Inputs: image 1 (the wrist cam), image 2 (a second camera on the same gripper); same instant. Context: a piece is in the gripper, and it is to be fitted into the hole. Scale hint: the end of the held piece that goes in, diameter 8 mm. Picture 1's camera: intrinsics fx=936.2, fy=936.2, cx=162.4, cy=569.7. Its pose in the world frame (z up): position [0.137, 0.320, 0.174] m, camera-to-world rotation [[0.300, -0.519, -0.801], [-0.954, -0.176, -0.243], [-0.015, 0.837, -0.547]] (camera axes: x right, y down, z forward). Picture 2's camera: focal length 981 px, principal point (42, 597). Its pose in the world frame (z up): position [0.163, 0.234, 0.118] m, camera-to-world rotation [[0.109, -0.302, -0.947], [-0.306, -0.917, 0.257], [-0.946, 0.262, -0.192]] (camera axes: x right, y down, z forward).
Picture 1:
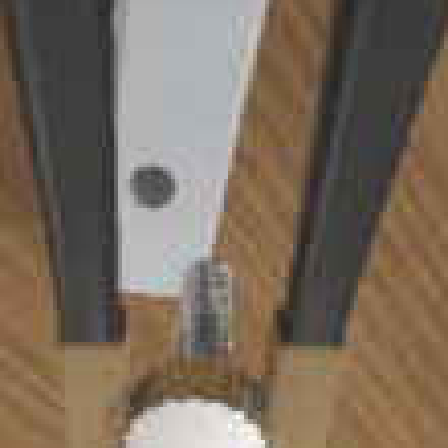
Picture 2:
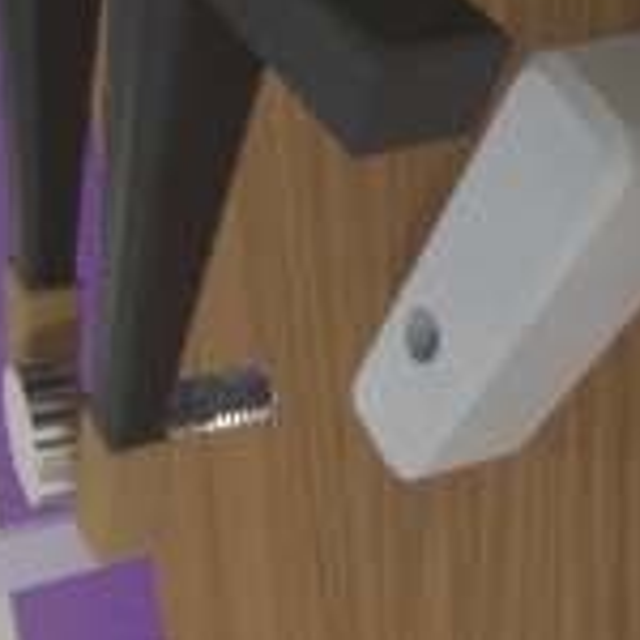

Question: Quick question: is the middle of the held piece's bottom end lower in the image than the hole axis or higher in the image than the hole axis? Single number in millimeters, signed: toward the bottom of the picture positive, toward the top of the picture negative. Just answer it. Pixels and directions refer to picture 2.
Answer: 2.2

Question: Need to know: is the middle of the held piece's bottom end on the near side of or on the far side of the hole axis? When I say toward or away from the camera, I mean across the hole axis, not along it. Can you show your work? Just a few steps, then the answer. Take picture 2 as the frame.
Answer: Picture 2: leading end at (265, 389), hole at (421, 336)
Picture 1: leading end at (208, 277), hole at (152, 187)
Let g be the gap along the axis, d the offset away from picture 2's camera, and s the offset downward in picture 2
s ≈ 2.2 mm
In picture 2 it looks 20.9 mm out along the axis: 0.82 g + 0.57 d = 20.9
In picture 1 it looks 9.2 mm across the axis (right is positive): -0.64 d + 0.77 s = 9.2
Solving: g = 33.6 mm, d = -11.7 mm
Final answer: near side

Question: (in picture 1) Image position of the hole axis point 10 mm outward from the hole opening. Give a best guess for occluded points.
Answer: (151, 222)

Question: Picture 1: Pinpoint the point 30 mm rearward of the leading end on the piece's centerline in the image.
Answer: (196, 420)

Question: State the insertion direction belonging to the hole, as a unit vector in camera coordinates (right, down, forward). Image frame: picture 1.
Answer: [0.01, -0.84, 0.55]

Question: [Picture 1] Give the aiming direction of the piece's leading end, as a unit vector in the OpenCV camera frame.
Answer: [0.08, -0.84, 0.54]

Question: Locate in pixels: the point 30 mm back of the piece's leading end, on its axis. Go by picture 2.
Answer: (57, 430)

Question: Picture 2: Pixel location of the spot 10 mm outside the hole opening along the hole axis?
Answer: (365, 349)

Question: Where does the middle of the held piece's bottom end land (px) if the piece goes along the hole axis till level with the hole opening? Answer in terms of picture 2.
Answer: (472, 338)

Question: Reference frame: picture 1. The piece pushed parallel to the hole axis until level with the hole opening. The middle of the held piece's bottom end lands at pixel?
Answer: (205, 151)
